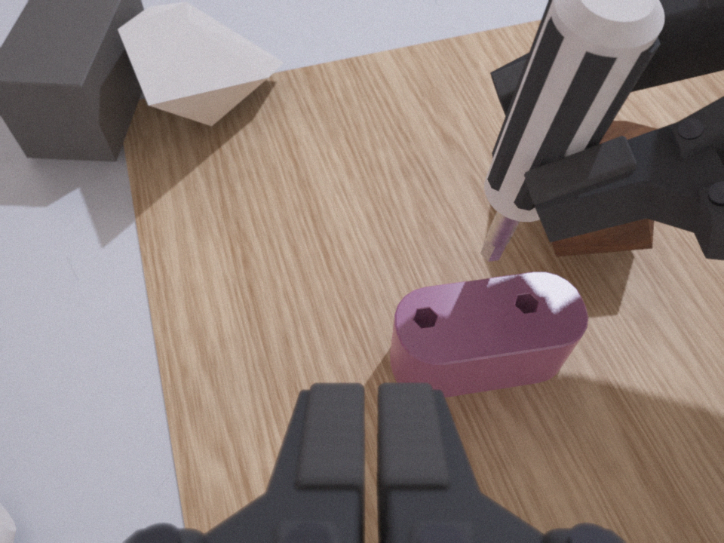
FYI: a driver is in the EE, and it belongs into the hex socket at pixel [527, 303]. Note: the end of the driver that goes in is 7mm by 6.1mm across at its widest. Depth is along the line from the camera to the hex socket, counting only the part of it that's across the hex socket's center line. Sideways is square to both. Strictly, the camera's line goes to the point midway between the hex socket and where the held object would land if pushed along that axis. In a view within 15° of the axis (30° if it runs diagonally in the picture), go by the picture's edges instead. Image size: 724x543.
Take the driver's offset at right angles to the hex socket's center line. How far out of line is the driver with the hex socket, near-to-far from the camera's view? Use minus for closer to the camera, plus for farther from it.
+10.2 mm

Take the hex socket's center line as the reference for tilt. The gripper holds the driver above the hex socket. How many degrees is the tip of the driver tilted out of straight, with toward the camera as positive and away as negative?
-6°

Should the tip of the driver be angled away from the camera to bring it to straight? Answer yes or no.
no

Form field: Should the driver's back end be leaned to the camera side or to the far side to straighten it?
The back end should be leaned 6° to the far side.

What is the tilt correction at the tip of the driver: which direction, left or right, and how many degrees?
Right, 4°

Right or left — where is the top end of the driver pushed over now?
It is pushed over to the right.

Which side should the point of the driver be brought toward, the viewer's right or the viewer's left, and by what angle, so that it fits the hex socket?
The viewer's right, 4°

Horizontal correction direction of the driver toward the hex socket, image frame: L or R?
R

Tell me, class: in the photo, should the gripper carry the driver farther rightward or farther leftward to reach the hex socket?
It should carry it farther rightward.
